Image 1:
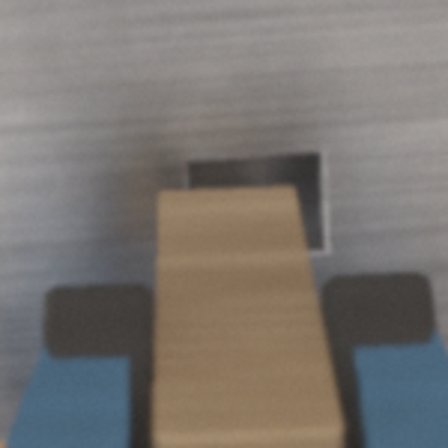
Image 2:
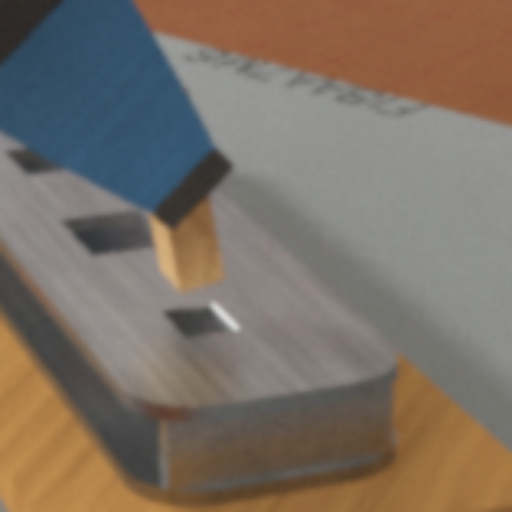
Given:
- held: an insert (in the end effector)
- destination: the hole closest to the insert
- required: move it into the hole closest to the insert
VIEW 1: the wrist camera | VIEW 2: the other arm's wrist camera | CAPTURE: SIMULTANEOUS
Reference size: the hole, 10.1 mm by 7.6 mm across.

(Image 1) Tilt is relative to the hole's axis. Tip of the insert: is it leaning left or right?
Right.
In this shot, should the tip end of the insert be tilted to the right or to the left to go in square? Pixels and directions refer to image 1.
It should be tilted to the left.
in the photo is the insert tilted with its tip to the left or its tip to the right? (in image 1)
right
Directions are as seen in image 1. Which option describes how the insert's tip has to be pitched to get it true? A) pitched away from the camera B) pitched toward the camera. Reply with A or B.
A
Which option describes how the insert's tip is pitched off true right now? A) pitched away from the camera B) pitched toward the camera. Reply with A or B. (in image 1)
B
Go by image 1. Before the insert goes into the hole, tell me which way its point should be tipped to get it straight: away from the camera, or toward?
Away
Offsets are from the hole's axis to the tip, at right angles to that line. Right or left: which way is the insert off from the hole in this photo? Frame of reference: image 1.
It's off to the left.
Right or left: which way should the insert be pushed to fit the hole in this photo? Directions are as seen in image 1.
It should be pushed to the right.
